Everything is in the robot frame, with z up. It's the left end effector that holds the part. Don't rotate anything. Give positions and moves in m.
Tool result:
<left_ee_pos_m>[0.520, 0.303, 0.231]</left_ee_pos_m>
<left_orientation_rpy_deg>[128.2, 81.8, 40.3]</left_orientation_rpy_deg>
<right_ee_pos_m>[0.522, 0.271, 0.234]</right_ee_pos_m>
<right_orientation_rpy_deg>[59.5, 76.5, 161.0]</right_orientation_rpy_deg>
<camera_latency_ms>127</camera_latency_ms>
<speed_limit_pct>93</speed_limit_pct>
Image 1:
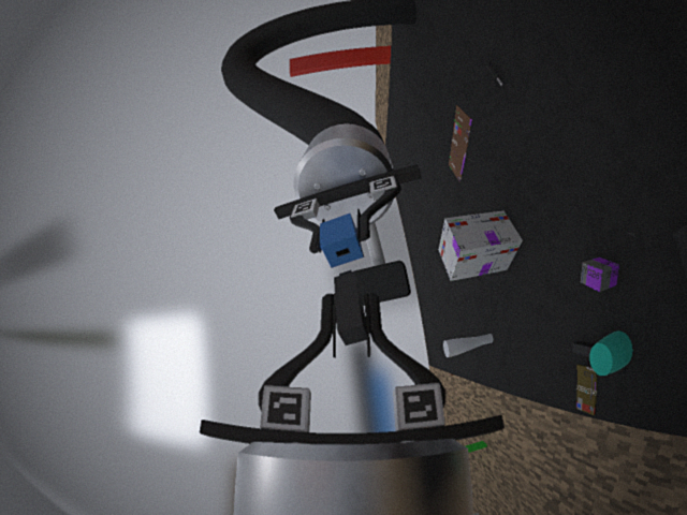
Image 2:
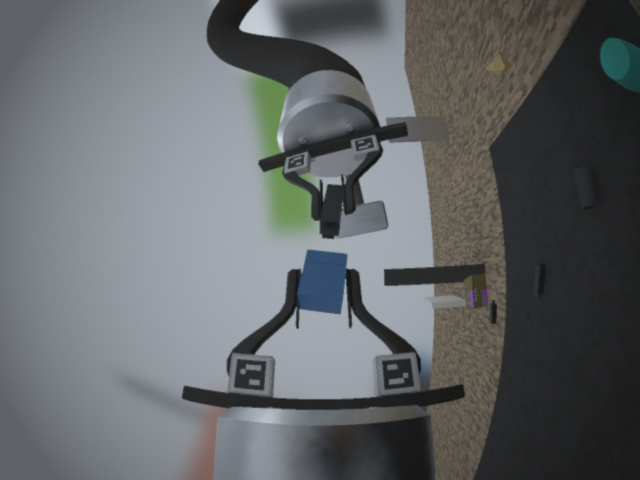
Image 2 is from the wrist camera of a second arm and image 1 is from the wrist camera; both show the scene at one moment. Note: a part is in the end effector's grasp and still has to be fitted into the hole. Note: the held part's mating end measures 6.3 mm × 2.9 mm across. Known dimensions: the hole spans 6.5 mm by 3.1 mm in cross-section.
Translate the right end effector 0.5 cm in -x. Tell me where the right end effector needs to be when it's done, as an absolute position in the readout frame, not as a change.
[0.517, 0.271, 0.234]

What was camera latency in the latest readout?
127 ms
